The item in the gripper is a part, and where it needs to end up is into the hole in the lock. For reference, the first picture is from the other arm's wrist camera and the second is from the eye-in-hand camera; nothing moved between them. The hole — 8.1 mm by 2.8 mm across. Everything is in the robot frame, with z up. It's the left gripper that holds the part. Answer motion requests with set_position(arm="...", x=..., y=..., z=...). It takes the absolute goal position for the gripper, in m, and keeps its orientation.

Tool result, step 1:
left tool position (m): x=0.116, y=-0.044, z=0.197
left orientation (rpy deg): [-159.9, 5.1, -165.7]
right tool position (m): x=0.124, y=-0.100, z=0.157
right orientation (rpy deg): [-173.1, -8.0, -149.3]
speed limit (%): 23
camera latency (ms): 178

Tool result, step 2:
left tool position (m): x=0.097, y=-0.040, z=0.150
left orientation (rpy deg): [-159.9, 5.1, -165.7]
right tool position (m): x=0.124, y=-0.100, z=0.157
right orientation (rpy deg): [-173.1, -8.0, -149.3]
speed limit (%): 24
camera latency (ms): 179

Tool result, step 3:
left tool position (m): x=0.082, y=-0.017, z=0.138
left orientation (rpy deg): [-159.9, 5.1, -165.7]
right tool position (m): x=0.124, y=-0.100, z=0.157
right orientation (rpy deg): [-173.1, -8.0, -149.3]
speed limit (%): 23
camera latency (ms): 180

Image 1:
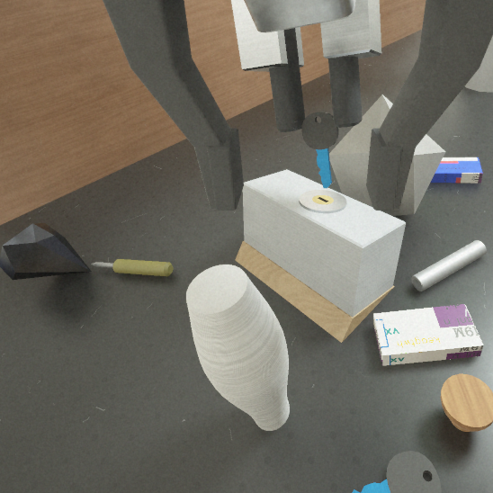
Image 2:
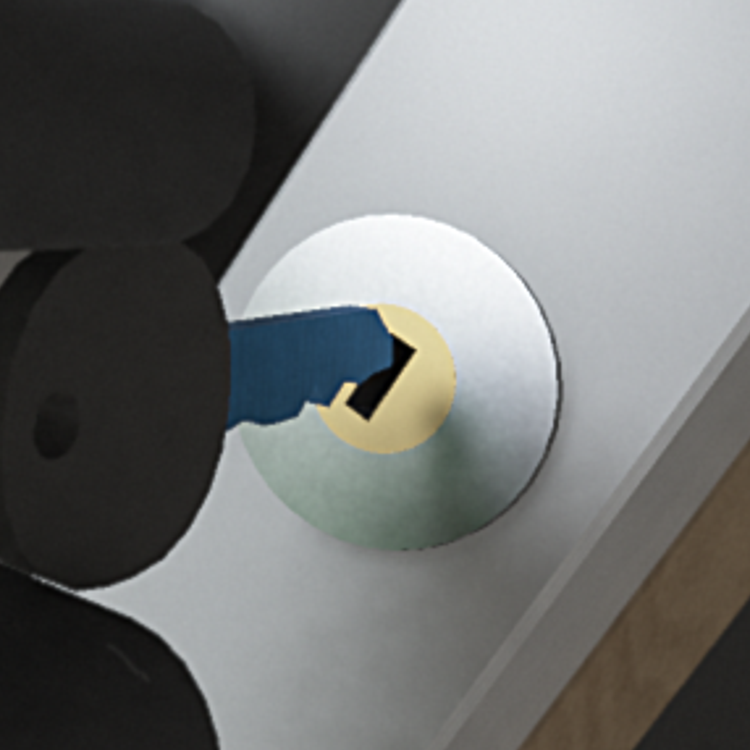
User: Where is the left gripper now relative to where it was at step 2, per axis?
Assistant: x=-0.015, y=0.023, z=-0.012
